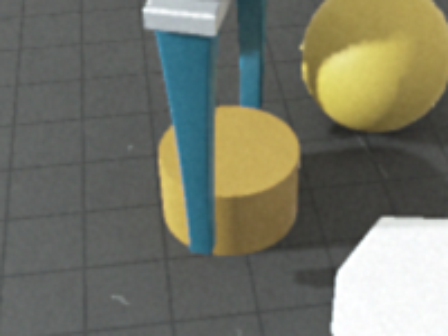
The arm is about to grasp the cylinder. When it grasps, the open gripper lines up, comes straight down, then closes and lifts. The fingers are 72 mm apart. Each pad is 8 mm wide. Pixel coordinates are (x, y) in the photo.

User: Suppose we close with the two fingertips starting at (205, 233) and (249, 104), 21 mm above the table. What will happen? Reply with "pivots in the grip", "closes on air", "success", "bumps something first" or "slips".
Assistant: success
